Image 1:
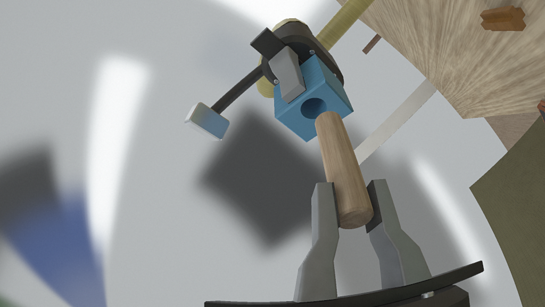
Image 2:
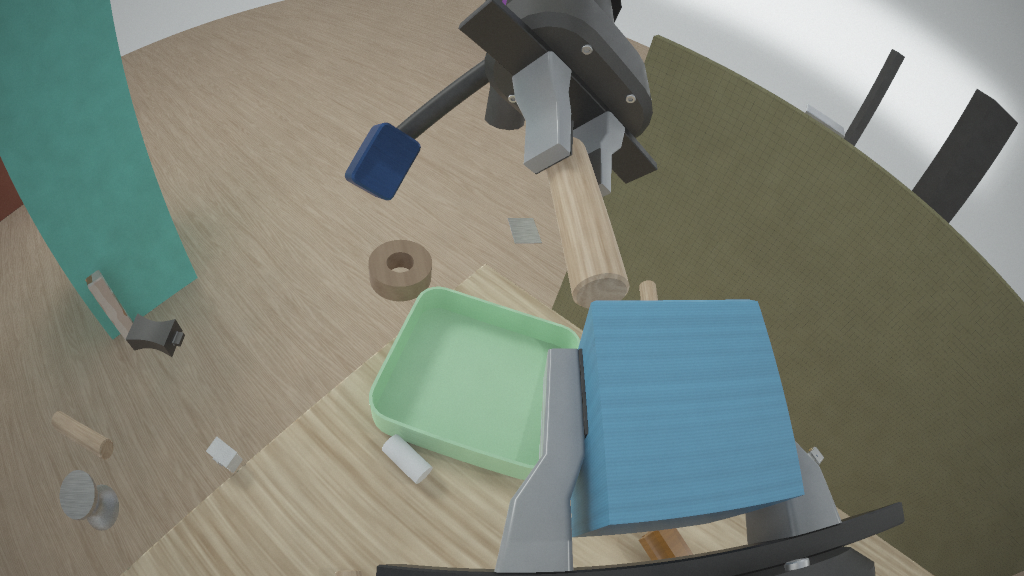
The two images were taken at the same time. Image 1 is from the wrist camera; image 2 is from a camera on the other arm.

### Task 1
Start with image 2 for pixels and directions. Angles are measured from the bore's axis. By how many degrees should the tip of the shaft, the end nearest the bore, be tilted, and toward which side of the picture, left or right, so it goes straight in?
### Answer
5° to the left
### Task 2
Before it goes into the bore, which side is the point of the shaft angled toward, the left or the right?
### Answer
It's angled toward the right.
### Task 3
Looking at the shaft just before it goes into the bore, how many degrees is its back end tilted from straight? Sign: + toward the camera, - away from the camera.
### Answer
-2°
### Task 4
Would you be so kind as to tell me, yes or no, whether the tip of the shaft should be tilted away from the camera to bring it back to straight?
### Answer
Yes
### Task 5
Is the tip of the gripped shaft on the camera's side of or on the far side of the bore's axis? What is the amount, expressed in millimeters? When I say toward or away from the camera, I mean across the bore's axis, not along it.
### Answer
Far side, 9 mm
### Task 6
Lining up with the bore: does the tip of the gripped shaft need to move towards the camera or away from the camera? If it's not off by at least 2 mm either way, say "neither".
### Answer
Towards
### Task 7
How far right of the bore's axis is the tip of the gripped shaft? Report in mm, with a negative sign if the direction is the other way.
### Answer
-5
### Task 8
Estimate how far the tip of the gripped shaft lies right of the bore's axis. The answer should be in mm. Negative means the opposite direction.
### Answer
-5
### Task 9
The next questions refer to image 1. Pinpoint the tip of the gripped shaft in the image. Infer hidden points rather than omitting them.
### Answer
(328, 121)
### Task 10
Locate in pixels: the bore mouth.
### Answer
(313, 108)
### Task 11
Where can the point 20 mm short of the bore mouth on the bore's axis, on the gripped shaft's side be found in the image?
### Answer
(317, 126)
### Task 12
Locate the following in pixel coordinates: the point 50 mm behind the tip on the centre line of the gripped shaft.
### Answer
(344, 179)
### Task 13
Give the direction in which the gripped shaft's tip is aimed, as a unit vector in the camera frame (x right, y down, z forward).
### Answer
[0.00, -0.68, 0.74]
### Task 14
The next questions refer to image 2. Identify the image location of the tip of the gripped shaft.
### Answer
(601, 294)
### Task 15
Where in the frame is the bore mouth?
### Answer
(626, 354)
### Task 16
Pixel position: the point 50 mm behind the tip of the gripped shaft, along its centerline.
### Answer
(574, 189)
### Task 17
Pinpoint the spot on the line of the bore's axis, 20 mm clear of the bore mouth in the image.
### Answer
(617, 291)
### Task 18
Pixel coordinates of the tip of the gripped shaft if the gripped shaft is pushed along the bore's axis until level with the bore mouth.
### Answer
(610, 369)
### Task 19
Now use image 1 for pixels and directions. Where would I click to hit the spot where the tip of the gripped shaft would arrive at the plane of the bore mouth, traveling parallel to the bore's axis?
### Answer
(321, 99)
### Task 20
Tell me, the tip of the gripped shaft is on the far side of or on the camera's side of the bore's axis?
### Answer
Camera's side
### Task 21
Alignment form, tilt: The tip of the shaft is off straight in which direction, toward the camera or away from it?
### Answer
The tip is off straight by 5° away from the camera.
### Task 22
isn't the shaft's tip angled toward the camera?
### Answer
no
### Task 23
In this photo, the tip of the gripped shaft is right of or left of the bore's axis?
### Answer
Right
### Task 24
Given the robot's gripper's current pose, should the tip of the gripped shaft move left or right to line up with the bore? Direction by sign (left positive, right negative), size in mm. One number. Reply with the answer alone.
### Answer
8
